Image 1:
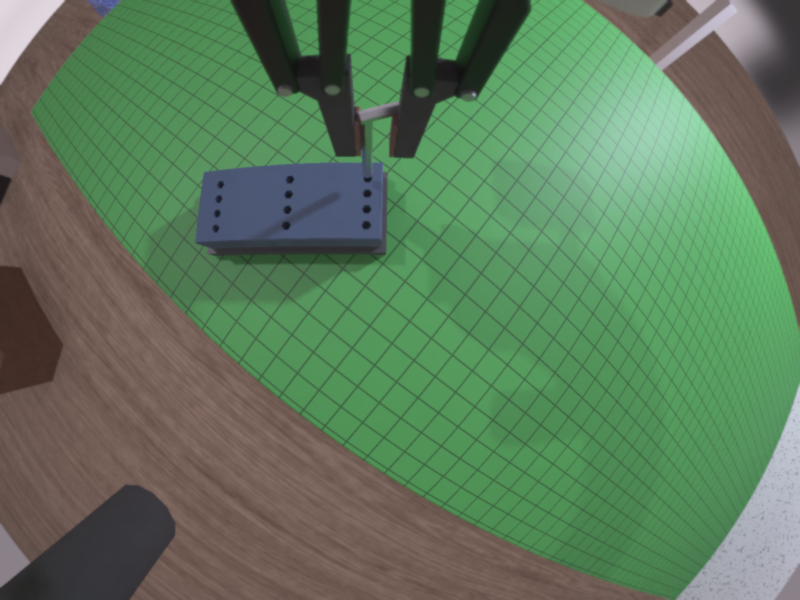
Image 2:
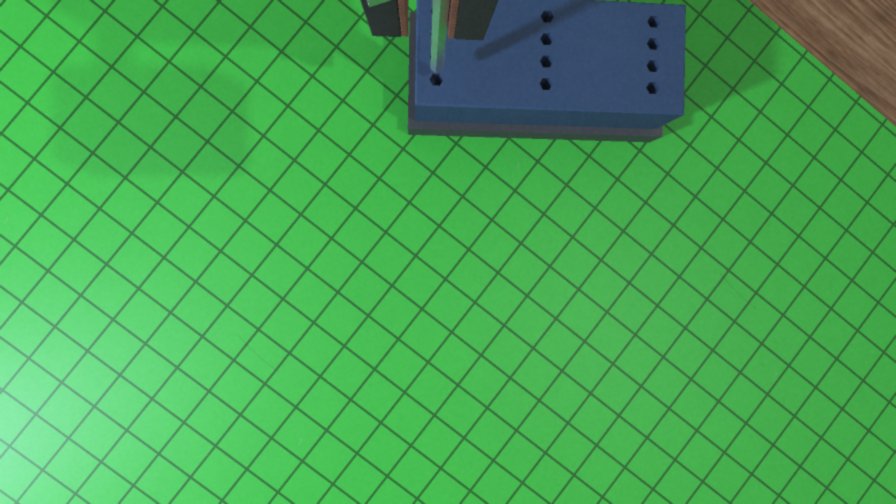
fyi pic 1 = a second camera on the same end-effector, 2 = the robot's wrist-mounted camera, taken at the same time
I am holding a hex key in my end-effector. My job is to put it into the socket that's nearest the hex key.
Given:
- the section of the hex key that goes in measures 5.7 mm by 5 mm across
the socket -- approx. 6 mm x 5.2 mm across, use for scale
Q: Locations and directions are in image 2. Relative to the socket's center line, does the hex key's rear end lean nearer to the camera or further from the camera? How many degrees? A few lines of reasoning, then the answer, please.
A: Tip at (437, 66)
30 mm back along its center line: (439, 30)
If it were straight, that would be at (440, 30)
The difference has a component of 0.5 px nearer to the camera
At about 2.94 px/mm, that's 0.5 / 2.94 = 0.2 mm
Its rear end leans asin(0.2 / 30) = 0° that way
Answer: 0 degrees
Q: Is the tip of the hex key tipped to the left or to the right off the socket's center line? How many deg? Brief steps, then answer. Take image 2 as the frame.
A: Tip at (437, 66)
30 mm back along its center line: (439, 30)
If it were straight, that would be at (440, 30)
The difference has a component of 1.0 px to the left
At about 2.96 px/mm, that's 1.0 / 2.96 = 0.3 mm
Its rear end leans asin(0.3 / 30) = 1° that way, so its tip points to the right
Answer: 1 degree right
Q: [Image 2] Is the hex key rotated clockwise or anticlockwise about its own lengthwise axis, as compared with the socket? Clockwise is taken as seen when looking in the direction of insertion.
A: anticlockwise
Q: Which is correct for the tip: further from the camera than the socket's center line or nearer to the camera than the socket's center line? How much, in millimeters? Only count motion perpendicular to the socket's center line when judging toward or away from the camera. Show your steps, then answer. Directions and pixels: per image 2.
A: Image 2: tip at (437, 66), socket at (436, 79)
Image 1: tip at (367, 173), socket at (367, 178)
Let g be the gap along the axis, d the offset away from image 2's camera, and s the offset to the right in image 2
s ≈ -0.2 mm
In image 2 it looks 4.8 mm out along the axis: 0.36 g + 0.93 d = 4.8
In image 1 it looks 2.7 mm out along the axis: 0.37 g - 0.92 d + 0.15 s = 2.7
Solving: g = 10.3 mm, d = 1.2 mm
Answer: 1.2 mm further
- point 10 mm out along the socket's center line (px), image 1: (367, 172)
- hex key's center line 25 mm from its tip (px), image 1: (367, 155)
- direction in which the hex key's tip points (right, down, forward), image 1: [-0.05, 0.00, 1.00]
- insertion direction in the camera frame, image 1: [-0.03, -0.01, 1.00]
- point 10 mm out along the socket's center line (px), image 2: (437, 70)
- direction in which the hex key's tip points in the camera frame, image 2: [-0.05, 0.00, 1.00]
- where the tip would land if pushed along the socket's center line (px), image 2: (436, 76)
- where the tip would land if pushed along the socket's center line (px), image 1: (367, 180)
